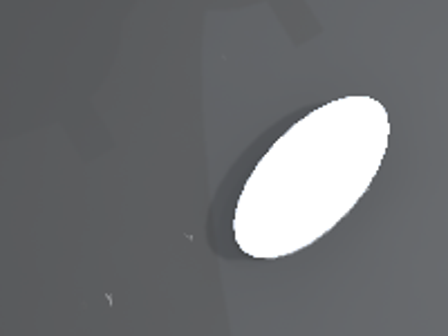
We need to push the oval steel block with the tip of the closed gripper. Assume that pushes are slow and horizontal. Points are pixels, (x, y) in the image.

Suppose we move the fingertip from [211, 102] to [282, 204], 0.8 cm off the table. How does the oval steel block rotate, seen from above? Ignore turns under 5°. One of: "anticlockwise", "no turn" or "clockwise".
anticlockwise
